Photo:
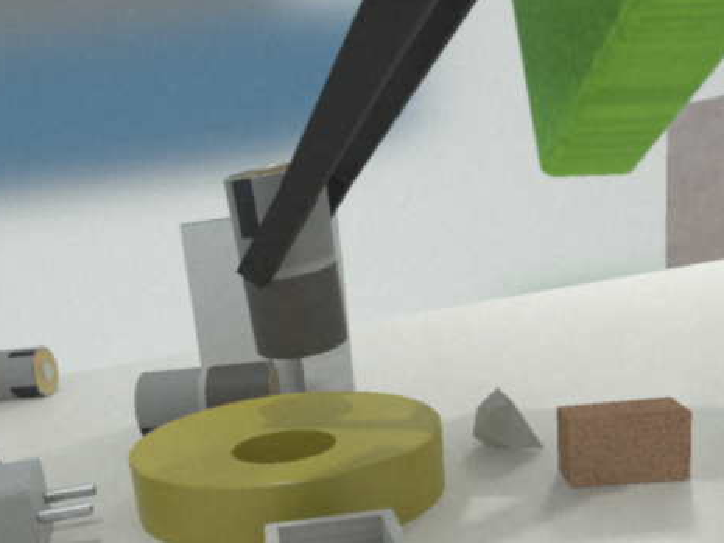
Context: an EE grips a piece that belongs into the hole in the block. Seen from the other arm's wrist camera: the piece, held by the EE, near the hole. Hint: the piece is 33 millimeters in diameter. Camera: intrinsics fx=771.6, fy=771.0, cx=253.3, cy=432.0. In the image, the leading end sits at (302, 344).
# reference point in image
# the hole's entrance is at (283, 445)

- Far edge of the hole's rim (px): (282, 431)
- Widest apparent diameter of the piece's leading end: 92 px
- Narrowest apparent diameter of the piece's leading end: 27 px
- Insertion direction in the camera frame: [0.13, 0.95, 0.27]
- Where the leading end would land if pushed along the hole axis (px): (310, 416)
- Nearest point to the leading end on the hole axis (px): (273, 365)
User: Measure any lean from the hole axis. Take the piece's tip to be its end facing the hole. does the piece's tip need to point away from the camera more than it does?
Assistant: no
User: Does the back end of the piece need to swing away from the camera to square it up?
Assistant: Yes
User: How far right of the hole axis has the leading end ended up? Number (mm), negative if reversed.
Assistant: 10.6
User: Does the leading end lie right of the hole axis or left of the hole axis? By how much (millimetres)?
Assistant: Right, 10.6 mm
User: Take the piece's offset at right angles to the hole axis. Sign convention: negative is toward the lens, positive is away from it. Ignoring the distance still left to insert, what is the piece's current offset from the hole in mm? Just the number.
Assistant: 32.8
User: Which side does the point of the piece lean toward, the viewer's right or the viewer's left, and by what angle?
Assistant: The viewer's right, 3°
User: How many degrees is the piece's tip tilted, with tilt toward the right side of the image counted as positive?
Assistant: 3°
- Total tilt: 8°
